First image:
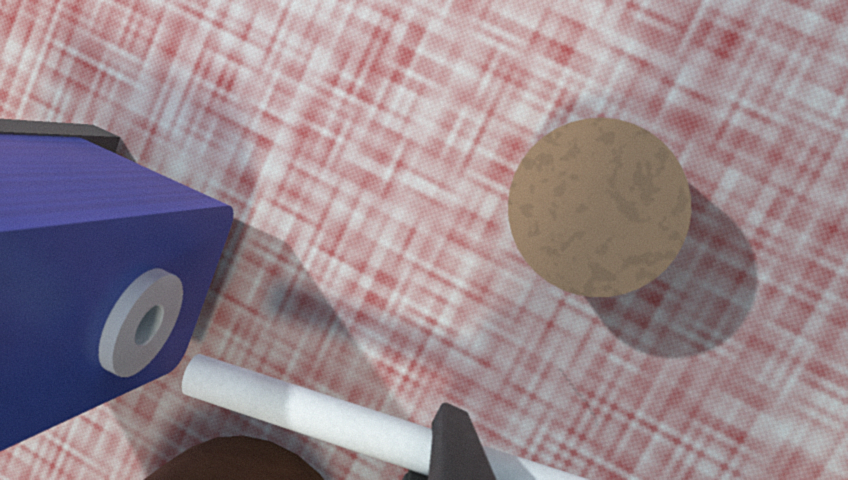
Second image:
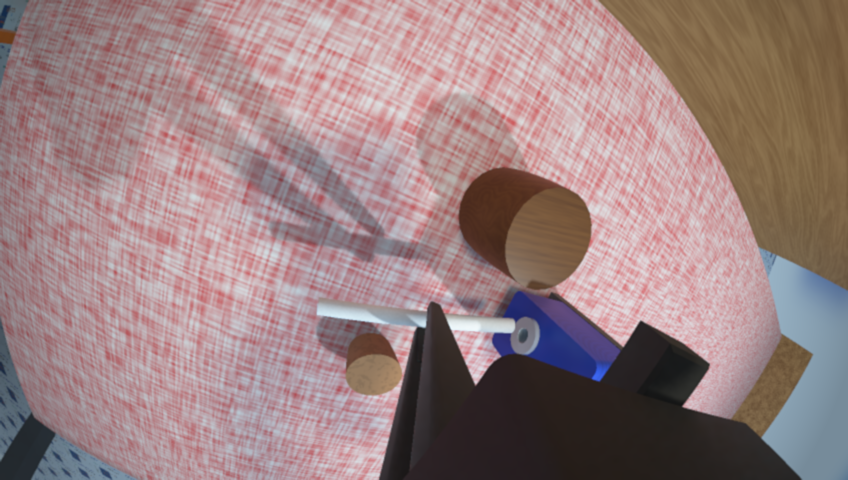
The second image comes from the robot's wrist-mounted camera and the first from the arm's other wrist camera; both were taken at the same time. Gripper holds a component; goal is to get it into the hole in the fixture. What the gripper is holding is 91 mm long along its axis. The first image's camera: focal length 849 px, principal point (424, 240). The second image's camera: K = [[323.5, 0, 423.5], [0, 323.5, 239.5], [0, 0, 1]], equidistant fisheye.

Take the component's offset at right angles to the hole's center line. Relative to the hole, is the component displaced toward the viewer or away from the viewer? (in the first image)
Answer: Away from the viewer
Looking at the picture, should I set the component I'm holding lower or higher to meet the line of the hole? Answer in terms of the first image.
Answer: higher
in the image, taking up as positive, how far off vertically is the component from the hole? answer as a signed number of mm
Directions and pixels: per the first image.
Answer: -4.0 mm
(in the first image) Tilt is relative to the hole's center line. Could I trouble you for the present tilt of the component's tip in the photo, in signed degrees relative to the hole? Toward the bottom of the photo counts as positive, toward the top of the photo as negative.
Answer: +8°
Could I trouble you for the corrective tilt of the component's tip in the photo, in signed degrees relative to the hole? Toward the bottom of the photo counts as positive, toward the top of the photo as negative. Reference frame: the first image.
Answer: -8°
